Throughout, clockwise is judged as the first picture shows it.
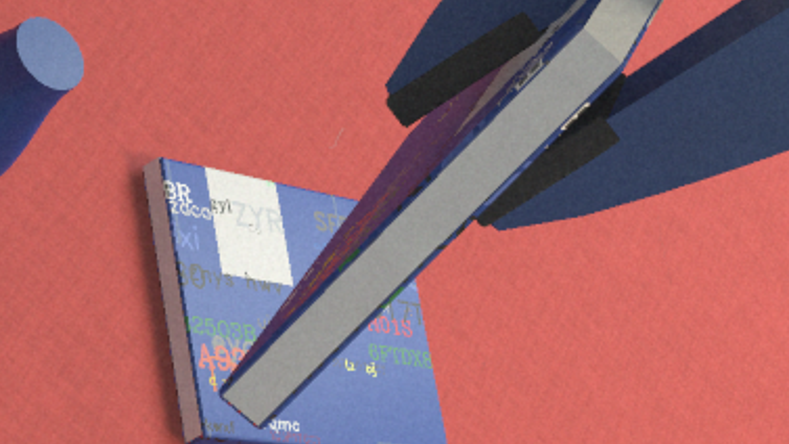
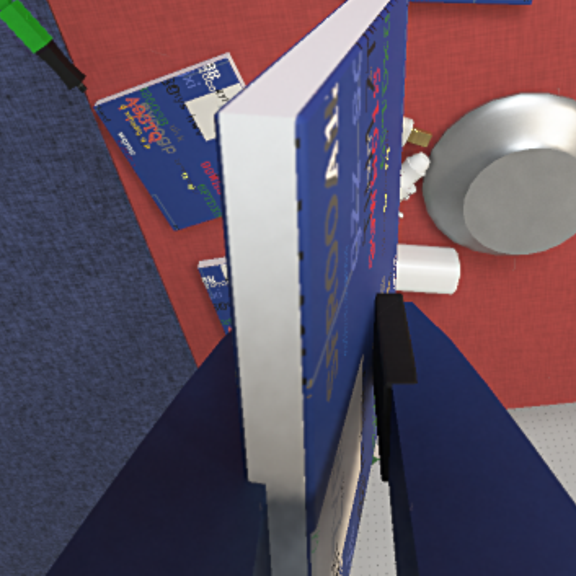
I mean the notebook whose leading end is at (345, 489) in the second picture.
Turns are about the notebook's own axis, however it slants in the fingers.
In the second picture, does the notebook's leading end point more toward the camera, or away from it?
Away
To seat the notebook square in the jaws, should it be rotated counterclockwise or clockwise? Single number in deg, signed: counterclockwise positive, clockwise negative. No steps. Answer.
-12
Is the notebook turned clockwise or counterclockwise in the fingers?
Counterclockwise
